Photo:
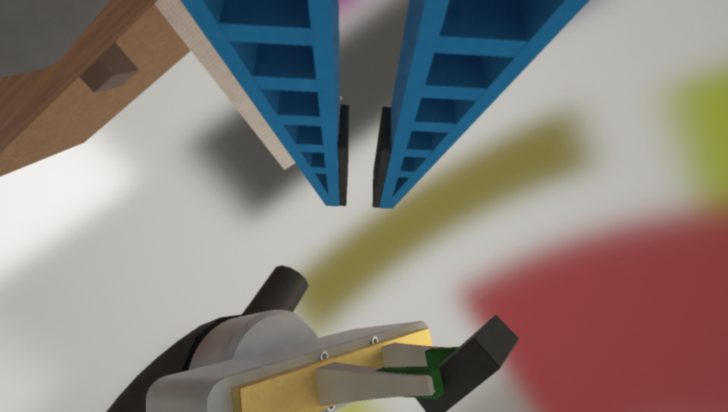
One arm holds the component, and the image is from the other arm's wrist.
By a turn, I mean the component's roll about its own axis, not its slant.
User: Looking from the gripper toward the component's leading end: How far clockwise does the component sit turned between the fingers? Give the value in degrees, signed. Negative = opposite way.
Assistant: +10
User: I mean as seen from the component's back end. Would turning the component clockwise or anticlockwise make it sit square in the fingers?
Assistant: anticlockwise
